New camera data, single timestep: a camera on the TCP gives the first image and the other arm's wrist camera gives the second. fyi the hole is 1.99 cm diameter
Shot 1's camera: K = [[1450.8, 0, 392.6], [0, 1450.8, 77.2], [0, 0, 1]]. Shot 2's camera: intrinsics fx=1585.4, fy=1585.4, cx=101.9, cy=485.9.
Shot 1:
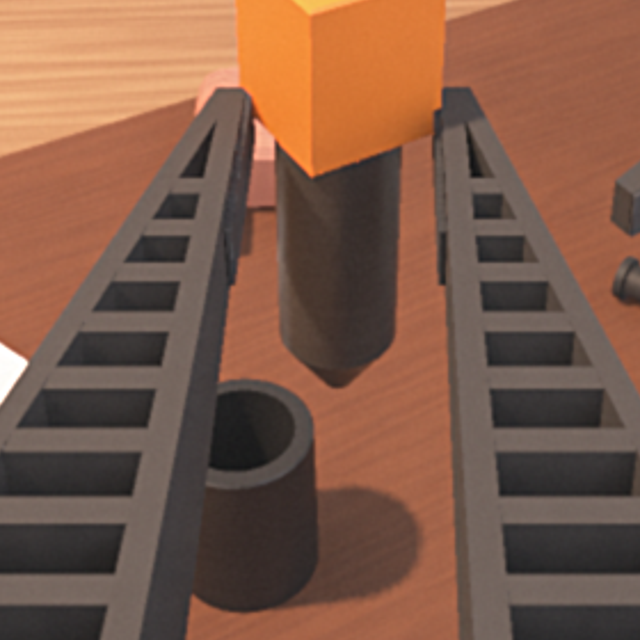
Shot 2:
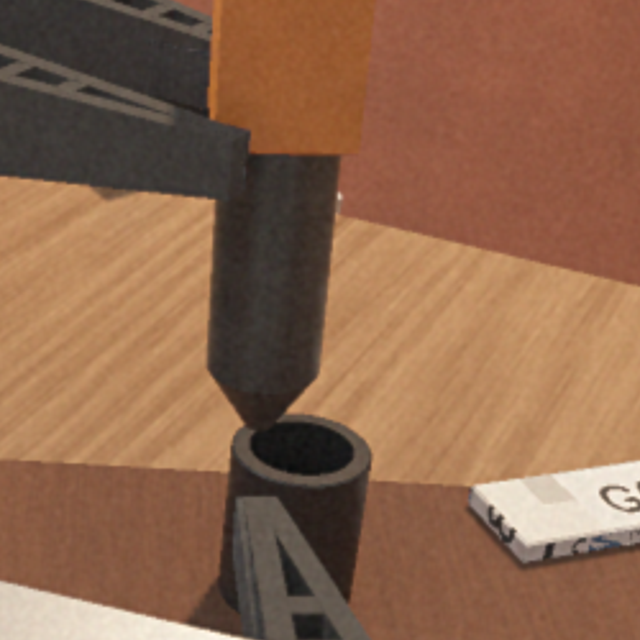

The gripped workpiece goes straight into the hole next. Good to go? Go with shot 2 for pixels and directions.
No. Move the gripped workpiece 0.83 cm right and 1.57 cm farther from the camera. Then guide it straight in.
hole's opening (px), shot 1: x=239, y=429
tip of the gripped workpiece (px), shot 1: x=337, y=378
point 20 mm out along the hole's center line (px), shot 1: x=232, y=344
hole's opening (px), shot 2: x=301, y=447
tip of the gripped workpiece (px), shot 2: x=258, y=424
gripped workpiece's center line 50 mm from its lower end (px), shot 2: x=279, y=153
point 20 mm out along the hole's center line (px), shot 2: x=313, y=353
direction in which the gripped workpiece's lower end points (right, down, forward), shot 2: [-0.01, 0.84, 0.55]
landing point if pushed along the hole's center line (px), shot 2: x=251, y=486
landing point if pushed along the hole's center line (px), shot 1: x=339, y=433
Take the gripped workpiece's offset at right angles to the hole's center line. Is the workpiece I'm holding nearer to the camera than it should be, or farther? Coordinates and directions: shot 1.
It's nearer than it should be.
